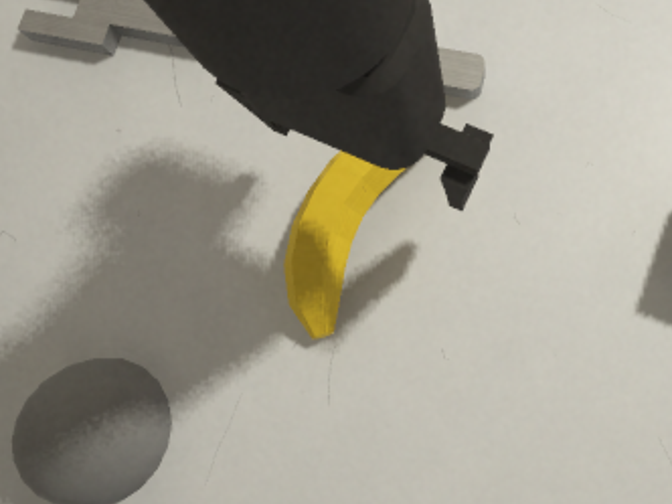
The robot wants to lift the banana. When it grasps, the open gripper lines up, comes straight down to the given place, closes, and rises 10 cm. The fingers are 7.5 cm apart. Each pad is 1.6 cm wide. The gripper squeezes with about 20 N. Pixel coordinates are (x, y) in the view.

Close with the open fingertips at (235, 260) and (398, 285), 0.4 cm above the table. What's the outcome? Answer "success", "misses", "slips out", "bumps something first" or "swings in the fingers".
success
